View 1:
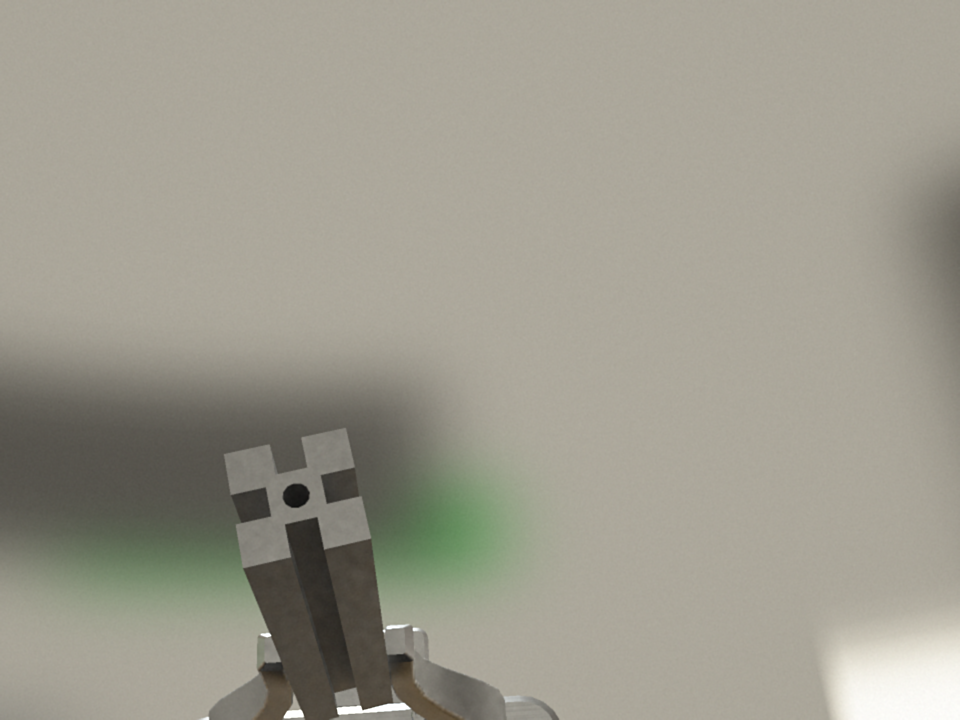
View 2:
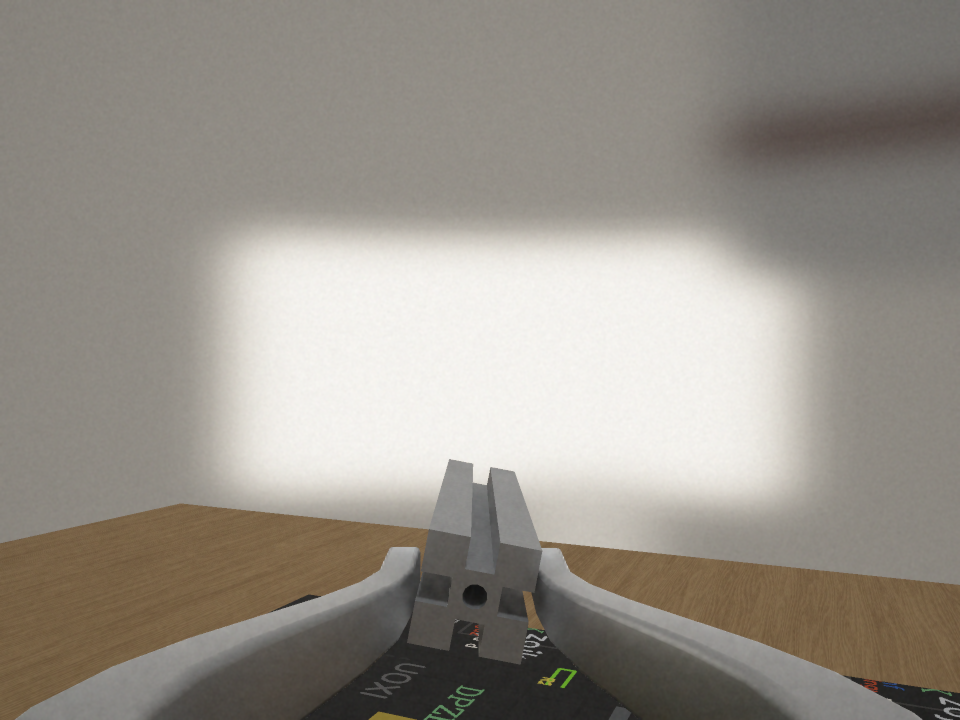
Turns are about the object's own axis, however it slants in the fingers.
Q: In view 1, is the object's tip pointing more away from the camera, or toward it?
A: Toward
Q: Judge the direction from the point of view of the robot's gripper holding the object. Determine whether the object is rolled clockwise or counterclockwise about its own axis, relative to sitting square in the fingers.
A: Clockwise
